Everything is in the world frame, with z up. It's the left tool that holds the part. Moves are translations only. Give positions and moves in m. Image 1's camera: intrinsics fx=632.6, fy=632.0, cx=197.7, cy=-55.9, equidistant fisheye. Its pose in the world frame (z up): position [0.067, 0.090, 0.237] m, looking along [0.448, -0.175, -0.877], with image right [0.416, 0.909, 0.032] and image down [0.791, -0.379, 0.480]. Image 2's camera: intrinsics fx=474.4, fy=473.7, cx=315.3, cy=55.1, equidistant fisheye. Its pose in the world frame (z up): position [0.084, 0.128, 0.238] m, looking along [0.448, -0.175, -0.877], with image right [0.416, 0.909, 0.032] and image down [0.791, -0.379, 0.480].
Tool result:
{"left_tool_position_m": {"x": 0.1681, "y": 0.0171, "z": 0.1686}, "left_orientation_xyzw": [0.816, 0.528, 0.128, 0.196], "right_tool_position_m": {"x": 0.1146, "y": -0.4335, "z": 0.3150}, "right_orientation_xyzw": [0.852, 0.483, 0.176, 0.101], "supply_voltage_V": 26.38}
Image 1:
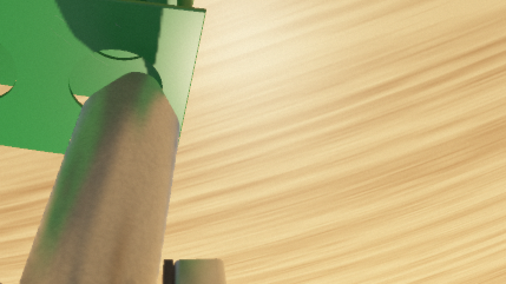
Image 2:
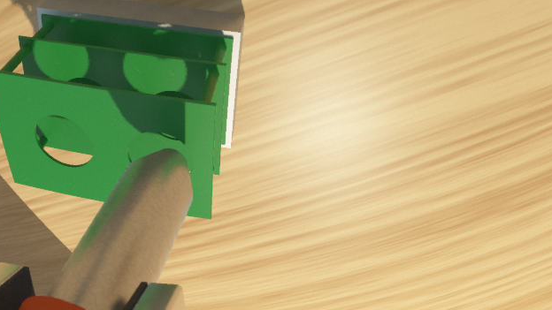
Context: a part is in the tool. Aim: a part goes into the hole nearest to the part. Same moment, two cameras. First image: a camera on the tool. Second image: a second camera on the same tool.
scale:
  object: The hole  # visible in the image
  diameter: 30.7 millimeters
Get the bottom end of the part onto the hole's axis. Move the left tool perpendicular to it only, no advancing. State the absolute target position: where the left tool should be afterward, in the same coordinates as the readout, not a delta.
{"x": 0.1691, "y": 0.0077, "z": 0.1686}
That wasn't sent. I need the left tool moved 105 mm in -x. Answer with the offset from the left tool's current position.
{"x": -0.1050, "y": 0.0000, "z": 0.0000}
